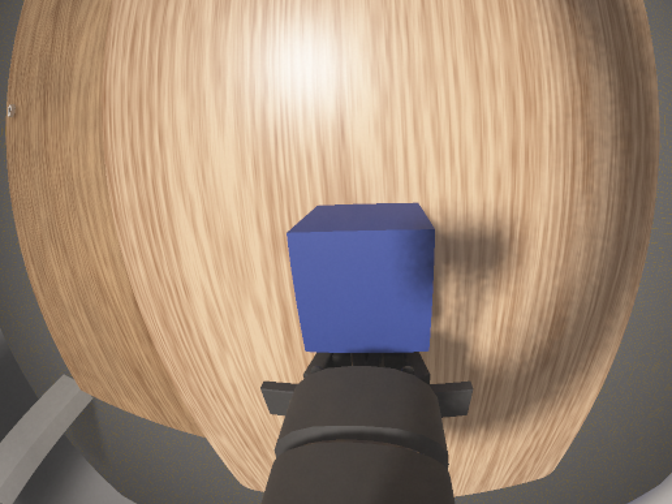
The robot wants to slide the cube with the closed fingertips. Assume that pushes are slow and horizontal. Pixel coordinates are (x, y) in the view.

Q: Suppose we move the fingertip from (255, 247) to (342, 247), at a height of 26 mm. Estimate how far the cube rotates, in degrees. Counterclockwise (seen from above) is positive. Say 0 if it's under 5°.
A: -23
